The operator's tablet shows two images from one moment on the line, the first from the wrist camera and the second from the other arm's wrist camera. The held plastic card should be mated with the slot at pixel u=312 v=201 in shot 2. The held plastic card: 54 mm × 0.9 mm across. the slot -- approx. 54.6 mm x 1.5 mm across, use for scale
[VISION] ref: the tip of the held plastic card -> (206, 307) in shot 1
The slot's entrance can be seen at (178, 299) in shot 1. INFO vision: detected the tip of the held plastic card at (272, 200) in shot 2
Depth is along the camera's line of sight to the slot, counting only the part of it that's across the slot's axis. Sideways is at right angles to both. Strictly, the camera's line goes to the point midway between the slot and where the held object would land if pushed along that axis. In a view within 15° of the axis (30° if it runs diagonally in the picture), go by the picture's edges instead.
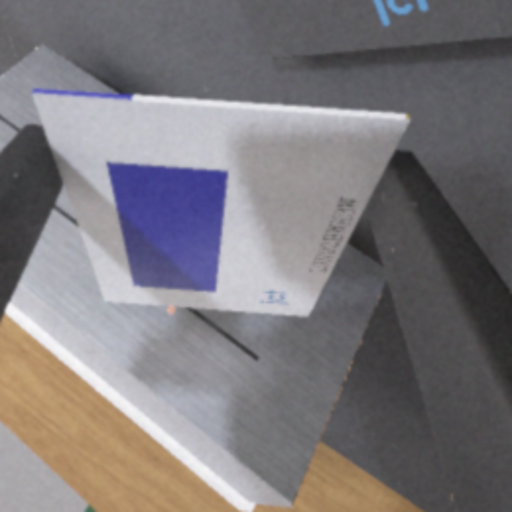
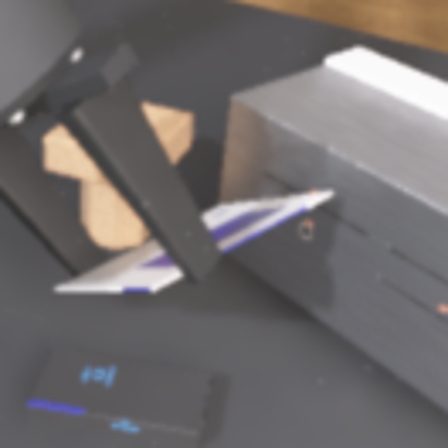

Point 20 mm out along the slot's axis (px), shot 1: (185, 277)
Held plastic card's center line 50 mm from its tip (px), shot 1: (212, 220)
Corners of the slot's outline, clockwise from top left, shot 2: (264, 171), (366, 232), (365, 235), (263, 174)
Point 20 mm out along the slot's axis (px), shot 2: (271, 218)
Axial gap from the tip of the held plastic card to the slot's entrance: 12.3 mm
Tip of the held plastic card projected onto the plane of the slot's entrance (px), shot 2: (296, 190)
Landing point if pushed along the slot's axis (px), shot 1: (200, 318)

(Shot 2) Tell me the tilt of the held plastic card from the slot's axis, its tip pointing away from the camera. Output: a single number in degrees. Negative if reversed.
6

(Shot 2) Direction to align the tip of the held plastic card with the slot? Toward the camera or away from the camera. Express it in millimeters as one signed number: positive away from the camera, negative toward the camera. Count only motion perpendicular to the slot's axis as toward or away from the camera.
-5.8

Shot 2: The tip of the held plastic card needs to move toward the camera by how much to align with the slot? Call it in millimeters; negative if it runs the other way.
5.8

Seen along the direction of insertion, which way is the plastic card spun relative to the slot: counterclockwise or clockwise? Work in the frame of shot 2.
It's spun counterclockwise.

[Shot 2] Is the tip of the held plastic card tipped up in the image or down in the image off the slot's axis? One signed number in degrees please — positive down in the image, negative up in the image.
-4

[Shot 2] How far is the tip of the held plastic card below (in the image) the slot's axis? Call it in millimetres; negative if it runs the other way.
-5.9

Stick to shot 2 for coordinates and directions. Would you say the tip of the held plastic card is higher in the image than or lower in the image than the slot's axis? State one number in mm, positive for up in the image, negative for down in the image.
5.9
